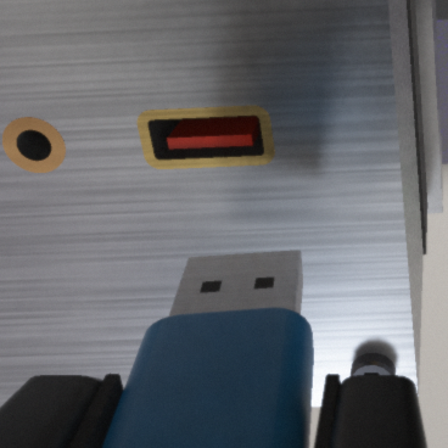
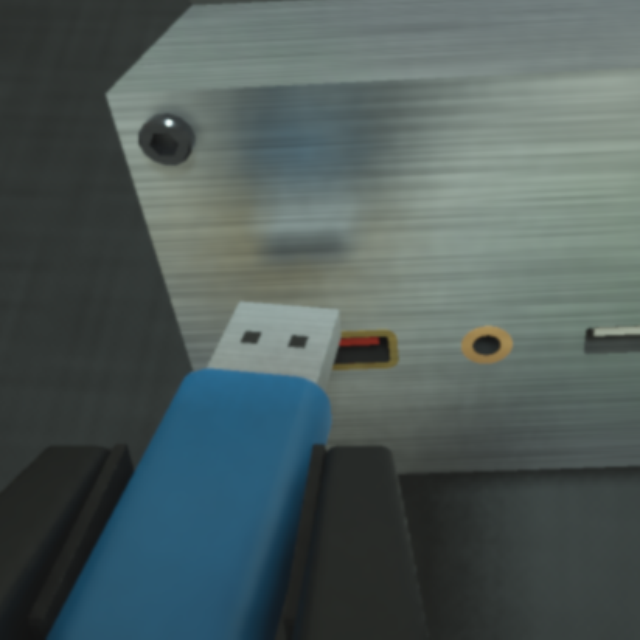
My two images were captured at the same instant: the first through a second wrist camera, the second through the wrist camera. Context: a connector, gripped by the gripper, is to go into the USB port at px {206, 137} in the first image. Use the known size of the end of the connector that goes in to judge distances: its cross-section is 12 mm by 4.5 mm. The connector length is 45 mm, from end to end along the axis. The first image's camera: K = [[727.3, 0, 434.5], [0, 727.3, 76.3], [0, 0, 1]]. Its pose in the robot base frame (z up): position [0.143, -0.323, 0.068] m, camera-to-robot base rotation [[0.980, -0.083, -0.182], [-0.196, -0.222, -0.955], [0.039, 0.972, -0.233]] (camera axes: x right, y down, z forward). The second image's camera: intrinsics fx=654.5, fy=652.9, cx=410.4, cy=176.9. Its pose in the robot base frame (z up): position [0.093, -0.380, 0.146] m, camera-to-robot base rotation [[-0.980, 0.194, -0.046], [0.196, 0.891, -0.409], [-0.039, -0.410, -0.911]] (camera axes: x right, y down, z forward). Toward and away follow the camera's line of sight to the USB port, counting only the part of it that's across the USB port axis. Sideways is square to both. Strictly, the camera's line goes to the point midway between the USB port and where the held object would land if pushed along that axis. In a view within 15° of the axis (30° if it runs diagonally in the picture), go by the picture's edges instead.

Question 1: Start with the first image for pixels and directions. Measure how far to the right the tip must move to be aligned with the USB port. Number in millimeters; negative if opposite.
-10.5
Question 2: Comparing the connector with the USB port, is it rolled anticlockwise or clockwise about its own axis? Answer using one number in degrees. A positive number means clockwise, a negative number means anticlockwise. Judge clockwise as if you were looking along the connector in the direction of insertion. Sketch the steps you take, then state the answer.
Across its tip, its midline runs from (190, 273) to (302, 265)
Matched to the USB port, that would run from (190, 275) to (302, 263)
So it's rolled about 3° clockwise
Final answer: 3
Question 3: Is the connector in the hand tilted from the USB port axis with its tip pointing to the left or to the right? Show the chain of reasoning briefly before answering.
Tip at (246, 269)
20 mm back along its center line: (217, 412)
If it were straight, that would be at (188, 415)
The difference has a component of 24.7 px to the right
At about 11.95 px/mm, that's 24.7 / 11.95 = 2.1 mm
Its back end leans asin(2.1 / 20) = 6° that way, so its tip points to the left
Final answer: left
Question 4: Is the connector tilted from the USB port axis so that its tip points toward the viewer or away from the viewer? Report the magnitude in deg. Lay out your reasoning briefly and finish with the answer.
Tip at (246, 269)
20 mm back along its center line: (217, 412)
If it were straight, that would be at (188, 415)
The difference has a component of 11.6 px toward the viewer
At about 9.17 px/mm, that's 11.6 / 9.17 = 1.3 mm
Its back end leans asin(1.3 / 20) = 4° that way, so its tip points away from the viewer
Final answer: away, 4 degrees
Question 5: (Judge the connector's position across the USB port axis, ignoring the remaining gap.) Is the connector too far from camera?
Yes
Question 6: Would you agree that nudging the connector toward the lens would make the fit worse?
No
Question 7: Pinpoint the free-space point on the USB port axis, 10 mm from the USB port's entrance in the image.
(176, 182)
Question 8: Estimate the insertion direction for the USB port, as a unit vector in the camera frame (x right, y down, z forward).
[0.00, -0.36, 0.93]
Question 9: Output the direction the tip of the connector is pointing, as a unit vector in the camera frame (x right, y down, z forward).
[-0.12, -0.36, 0.93]
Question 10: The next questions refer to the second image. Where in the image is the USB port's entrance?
(343, 350)
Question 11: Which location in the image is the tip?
(290, 318)
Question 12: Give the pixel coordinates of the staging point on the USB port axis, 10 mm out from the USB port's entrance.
(337, 410)
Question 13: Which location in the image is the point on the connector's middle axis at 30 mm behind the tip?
(187, 582)
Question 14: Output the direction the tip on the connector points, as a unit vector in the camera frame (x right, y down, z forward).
[0.12, -0.52, 0.85]
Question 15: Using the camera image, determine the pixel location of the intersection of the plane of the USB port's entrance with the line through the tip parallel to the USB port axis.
(299, 280)
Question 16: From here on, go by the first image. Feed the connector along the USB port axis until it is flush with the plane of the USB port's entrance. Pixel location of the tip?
(261, 233)
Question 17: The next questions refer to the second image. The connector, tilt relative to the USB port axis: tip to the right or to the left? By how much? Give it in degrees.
right, 7 degrees
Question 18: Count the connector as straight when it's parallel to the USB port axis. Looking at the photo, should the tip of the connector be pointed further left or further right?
It should be pointed further left.
